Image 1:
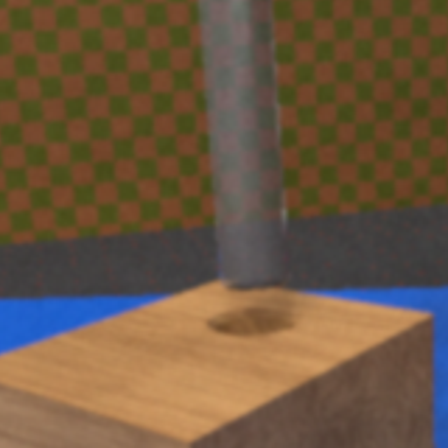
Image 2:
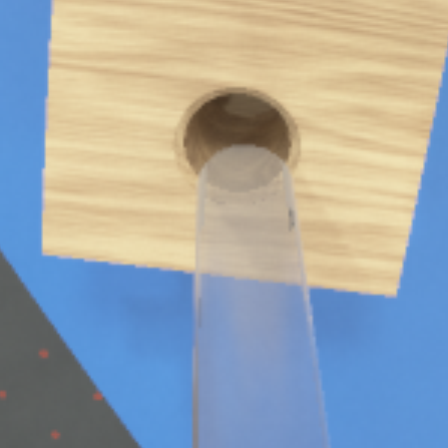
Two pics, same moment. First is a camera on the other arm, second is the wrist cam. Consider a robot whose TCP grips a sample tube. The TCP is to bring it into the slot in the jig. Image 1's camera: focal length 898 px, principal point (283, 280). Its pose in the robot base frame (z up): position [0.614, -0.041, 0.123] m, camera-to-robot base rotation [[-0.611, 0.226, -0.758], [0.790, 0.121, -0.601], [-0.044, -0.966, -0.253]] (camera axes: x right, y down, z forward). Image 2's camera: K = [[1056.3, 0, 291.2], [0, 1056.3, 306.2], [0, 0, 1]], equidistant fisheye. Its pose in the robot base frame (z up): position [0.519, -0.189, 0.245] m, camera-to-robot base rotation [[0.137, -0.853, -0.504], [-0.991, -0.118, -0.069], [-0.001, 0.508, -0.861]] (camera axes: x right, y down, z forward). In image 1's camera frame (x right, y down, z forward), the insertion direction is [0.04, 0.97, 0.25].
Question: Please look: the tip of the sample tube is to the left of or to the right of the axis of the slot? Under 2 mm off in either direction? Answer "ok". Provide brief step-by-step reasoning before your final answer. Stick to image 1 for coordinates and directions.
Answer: Tip at (255, 285), slot at (254, 320)
Gap along the axis ≈ 8.6 mm
Pushed straight in, it lands at (257, 315)
Its miss has a component of 3.4 px right
Scale that way ≈ 3.73 px/mm
Offset = 3.4 / 3.73 = 0.9 mm
So: ok
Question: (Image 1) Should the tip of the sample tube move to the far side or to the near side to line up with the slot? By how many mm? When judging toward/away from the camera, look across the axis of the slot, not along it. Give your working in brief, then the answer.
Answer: Image 1: tip at (255, 285), slot at (254, 320)
Image 2: tip at (245, 186), slot at (236, 147)
Let g be the gap along the axis, d the offset away from image 1's camera, and s the offset to the right in image 1
s ≈ 0.9 mm
In image 1 it looks 9.6 mm out along the axis: 0.96 g + 0.29 d = 9.6
In image 2 it looks 2.5 mm across the axis (right is positive): 0.65 d - 0.76 s = 2.5
Solving: g = 8.5 mm, d = 4.9 mm
So: 4.9 mm to the near side
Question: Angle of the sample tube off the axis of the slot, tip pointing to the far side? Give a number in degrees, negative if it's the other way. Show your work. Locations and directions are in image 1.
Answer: If it were straight, the sample tube would be seen about 75° from end-on
It's seen about 81° from end-on
Its rear end leans 81 - 75 = 6° to the far side, so its tip points to the near side
So: -6
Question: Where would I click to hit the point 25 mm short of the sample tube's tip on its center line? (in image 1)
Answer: (248, 191)
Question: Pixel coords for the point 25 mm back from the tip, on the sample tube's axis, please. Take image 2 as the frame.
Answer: (248, 255)
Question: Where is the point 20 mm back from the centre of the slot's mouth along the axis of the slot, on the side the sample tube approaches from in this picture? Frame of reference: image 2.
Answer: (231, 189)
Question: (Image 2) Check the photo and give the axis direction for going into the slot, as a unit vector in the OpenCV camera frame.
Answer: [0.00, -0.51, 0.86]
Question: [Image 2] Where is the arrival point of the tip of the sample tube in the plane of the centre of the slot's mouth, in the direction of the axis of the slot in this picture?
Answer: (246, 168)
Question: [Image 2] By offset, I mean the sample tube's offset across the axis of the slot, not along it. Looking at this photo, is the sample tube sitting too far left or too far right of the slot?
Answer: It's sitting too far right.
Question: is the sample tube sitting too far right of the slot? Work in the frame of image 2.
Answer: yes
